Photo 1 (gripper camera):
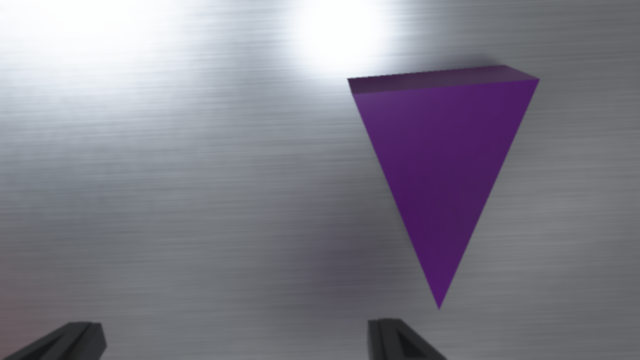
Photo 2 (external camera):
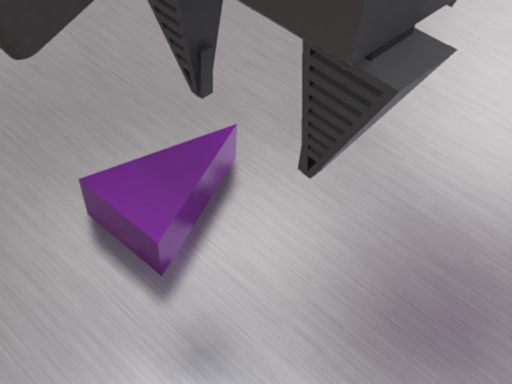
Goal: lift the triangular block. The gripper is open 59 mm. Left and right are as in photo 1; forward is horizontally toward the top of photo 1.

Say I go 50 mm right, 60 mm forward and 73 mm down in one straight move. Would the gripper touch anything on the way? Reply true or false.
false
